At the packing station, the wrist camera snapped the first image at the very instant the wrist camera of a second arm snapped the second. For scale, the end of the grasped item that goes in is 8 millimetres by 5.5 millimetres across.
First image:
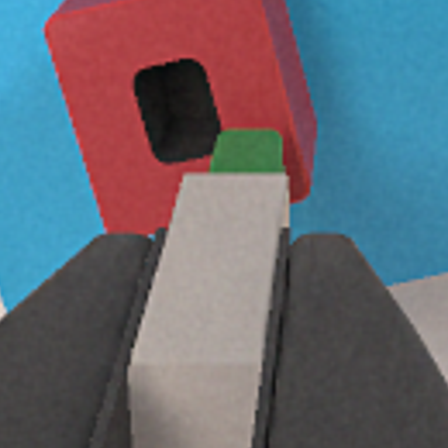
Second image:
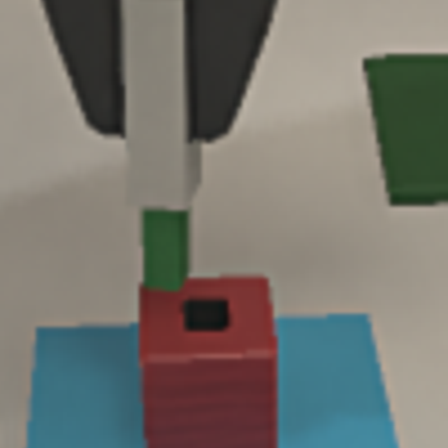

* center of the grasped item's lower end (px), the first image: [251, 171]
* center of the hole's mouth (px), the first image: [178, 112]
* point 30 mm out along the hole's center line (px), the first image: [121, 251]
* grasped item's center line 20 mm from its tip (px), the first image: [228, 288]
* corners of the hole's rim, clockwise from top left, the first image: [127, 71], [201, 54], [228, 151], [156, 168]
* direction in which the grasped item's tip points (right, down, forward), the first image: [0.00, -0.35, 0.94]
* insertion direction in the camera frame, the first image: [0.00, -0.28, 0.96]
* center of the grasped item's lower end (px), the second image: [167, 278]
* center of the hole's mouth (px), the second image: [206, 314]
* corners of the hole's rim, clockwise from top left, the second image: [181, 298], [228, 296], [231, 330], [183, 332]
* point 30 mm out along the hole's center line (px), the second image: [200, 101]
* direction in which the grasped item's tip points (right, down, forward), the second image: [0.02, 0.79, 0.61]
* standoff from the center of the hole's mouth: 3 mm
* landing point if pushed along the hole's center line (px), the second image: [168, 294]
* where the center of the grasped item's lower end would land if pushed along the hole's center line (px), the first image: [253, 160]

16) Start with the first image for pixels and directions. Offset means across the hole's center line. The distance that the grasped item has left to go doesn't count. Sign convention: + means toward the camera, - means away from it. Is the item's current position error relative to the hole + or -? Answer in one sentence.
The error is -.

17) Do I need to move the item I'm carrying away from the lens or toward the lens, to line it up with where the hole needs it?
I need to move it toward the lens.

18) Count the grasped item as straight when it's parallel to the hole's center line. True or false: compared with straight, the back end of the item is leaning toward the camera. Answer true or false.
false

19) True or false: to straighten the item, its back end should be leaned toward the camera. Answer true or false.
true

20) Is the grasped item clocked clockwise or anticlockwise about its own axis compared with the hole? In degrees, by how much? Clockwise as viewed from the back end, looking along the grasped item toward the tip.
13° clockwise

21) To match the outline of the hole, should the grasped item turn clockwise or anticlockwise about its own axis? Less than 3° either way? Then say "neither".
anticlockwise

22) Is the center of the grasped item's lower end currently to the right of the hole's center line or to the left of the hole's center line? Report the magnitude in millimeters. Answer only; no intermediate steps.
7 mm right

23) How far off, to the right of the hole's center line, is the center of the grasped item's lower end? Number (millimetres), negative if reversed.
7
